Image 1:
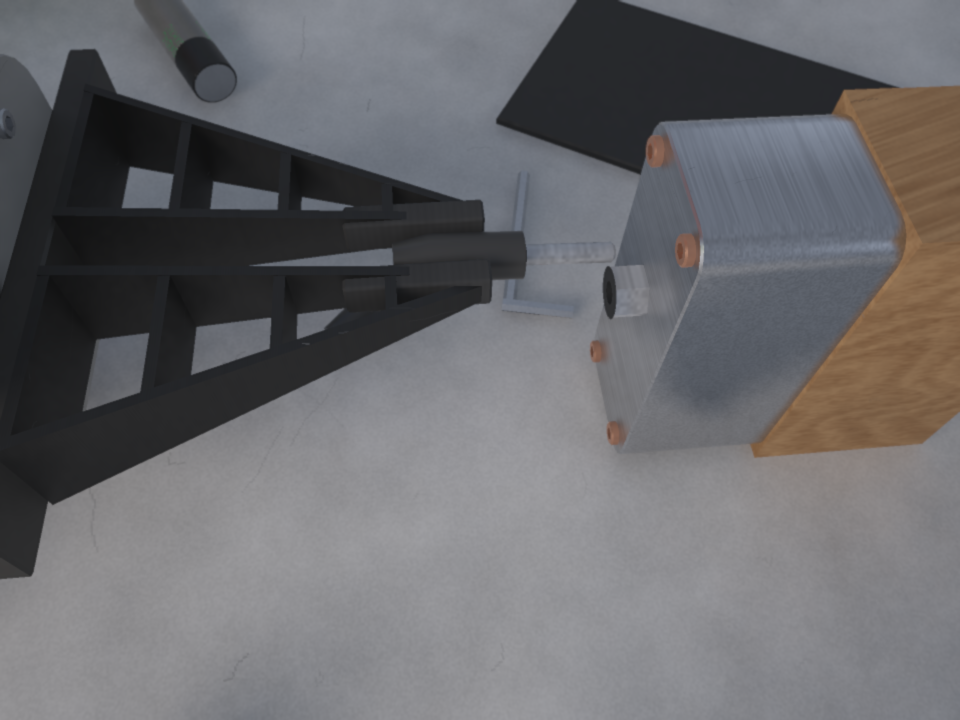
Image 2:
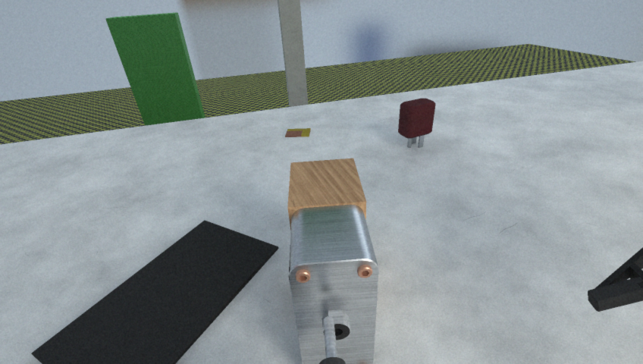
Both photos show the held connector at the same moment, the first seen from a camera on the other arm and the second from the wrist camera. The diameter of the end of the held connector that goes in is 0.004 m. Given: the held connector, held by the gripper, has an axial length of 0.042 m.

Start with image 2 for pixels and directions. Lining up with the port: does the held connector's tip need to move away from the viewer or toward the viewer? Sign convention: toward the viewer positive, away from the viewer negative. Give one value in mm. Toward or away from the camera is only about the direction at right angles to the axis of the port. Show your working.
Image 2: tip at (328, 318), port at (336, 332)
Image 1: tip at (613, 252), port at (609, 292)
Let g be the gap along the axis, d the offset away from image 2's camera, and s the offset to the right in image 2
s ≈ -2.8 mm
In image 2 it looks -4.9 mm out along the axis: 0.84 g + 0.54 d + 0.01 s = -4.9
In image 1 it looks -7.8 mm across the axis (down is positive): 0.6 d + 0.8 s = -7.8
Solving: g = 0.2 mm, d = -9.3 mm
Answer: -9.3

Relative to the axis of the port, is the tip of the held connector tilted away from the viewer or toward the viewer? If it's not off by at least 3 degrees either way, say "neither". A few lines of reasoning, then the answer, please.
If it were straight, the held connector would be seen about 55° from end-on
It's seen about 53° from end-on
Its tail end leans 55 - 53 = 2° toward the viewer, so its tip points away from the viewer
Answer: neither
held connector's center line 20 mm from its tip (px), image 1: (511, 255)
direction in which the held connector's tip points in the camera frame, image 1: [0.99, -0.05, 0.13]
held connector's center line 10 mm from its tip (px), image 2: (330, 343)
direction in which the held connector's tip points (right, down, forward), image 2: [-0.05, -0.48, 0.87]
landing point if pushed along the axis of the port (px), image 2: (328, 318)
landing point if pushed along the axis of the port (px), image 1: (614, 252)
